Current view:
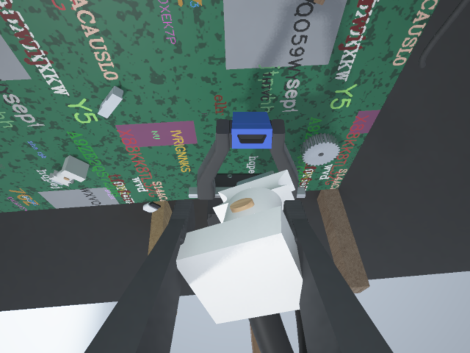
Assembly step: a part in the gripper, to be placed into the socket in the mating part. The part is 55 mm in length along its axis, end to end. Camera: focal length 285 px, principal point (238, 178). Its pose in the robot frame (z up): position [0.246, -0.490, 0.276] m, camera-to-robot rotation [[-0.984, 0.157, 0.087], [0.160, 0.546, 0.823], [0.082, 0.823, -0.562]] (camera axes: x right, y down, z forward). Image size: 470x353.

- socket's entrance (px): (251, 139)
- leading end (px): (257, 181)
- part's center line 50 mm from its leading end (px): (246, 268)
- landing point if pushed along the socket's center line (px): (251, 135)
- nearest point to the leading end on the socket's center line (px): (257, 185)

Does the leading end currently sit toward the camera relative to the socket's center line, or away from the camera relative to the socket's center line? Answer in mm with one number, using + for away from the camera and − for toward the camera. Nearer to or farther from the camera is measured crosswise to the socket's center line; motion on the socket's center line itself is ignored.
-2.0

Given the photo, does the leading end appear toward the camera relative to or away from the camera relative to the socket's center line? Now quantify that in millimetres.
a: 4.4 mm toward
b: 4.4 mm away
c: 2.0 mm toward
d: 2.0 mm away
c

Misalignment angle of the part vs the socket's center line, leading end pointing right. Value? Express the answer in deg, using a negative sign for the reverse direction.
7

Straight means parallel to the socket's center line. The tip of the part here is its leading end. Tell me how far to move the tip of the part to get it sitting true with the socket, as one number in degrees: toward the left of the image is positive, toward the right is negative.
7°

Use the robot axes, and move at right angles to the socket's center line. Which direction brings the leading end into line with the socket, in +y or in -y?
+y

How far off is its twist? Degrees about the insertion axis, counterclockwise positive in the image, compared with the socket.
+24

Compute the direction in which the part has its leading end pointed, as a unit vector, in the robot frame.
[-0.11, 0.47, -0.87]

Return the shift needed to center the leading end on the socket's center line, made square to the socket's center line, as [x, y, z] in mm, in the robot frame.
[0.3, 1.8, 0.9]

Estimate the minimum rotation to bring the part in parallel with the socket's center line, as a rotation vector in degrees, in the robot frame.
[-1, -6, -3]
